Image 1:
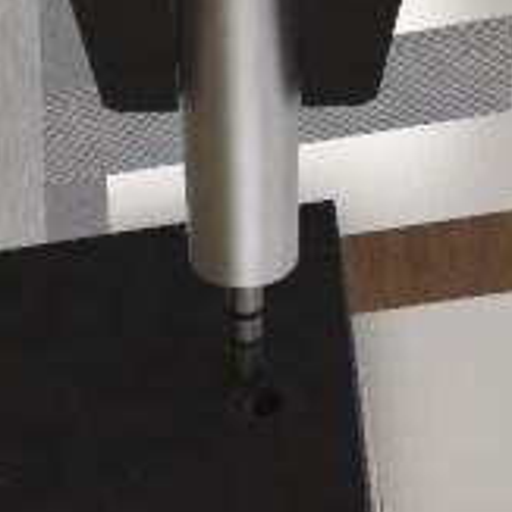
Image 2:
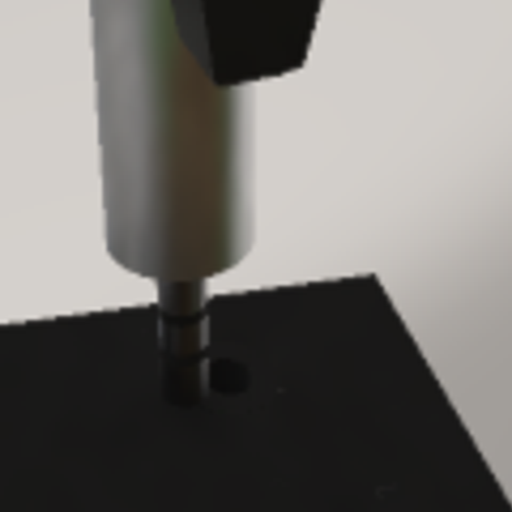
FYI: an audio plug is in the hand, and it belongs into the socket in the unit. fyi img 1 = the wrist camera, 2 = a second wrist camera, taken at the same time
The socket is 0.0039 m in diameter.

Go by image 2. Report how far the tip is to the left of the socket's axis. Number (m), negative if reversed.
+0.0028
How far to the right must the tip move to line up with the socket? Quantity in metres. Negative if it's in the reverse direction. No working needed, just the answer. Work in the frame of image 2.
+0.0028
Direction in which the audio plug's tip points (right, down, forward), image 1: [0.03, 0.70, 0.72]
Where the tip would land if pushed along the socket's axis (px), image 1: (246, 375)
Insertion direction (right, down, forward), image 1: [0.18, 0.60, 0.78]
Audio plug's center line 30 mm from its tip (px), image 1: (239, 99)
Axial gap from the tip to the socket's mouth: 0.0004 m
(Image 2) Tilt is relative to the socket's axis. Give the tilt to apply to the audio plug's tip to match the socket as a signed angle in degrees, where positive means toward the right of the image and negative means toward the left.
-10°
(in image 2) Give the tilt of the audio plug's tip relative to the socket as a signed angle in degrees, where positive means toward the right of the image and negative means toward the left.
+10°
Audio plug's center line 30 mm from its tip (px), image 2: (172, 22)
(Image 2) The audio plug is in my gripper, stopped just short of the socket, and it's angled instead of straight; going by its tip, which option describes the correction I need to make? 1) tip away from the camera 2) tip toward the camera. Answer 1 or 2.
1
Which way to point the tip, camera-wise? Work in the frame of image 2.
Away from the camera.
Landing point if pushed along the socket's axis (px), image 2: (184, 401)
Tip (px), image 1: (246, 373)
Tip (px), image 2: (185, 397)
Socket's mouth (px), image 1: (265, 402)
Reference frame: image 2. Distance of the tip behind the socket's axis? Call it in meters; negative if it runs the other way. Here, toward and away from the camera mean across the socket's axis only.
-0.0035
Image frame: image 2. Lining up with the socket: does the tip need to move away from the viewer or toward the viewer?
Away
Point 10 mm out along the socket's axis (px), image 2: (248, 276)
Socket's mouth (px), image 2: (227, 377)
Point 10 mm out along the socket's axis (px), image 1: (249, 330)
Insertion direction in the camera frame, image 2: [-0.13, 0.62, 0.78]
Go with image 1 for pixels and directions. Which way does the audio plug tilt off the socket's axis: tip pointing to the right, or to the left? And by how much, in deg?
Left, 9°
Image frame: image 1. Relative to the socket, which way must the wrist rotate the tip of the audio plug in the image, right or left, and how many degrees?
Right, 9 degrees
